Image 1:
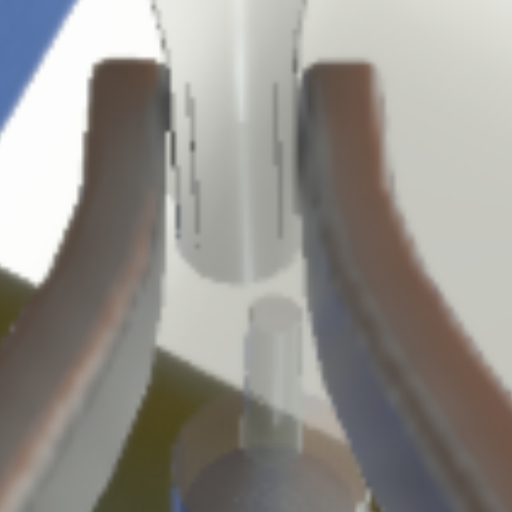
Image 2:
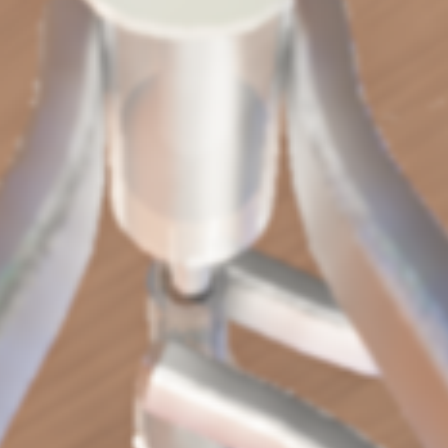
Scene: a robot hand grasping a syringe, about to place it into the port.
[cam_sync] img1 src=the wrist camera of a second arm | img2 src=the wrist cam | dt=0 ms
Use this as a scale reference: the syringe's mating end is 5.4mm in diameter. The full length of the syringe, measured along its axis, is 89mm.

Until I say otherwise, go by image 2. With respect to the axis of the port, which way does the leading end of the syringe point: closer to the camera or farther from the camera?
closer

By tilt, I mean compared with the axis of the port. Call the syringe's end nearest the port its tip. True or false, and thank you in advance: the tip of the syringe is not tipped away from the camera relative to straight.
True

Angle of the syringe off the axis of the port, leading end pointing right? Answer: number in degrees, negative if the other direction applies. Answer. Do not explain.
-1.3

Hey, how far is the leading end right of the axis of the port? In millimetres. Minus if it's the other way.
0.4

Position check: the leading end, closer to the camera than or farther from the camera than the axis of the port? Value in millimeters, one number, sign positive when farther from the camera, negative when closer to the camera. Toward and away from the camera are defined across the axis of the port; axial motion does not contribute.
-3.2
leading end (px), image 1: [274, 313]
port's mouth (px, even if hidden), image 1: [238, 238]
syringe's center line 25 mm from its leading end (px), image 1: [270, 503]
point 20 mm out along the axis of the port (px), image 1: [245, 398]
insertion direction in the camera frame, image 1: [-0.05, -0.79, -0.62]
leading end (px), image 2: [191, 277]
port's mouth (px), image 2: [187, 280]
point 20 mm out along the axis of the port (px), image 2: [185, 201]
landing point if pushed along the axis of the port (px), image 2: [191, 304]
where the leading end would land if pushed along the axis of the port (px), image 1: [273, 252]
